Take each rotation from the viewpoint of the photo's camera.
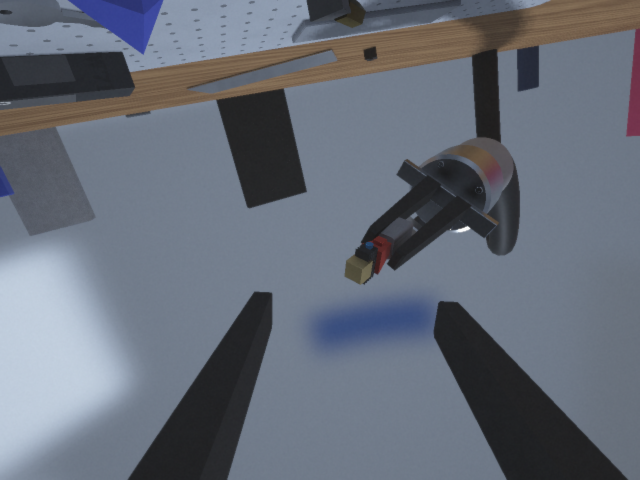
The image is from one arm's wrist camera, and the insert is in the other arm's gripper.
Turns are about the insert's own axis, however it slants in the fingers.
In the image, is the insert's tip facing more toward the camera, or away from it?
Toward
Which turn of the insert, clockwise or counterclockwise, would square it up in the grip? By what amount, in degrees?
Clockwise, 19°
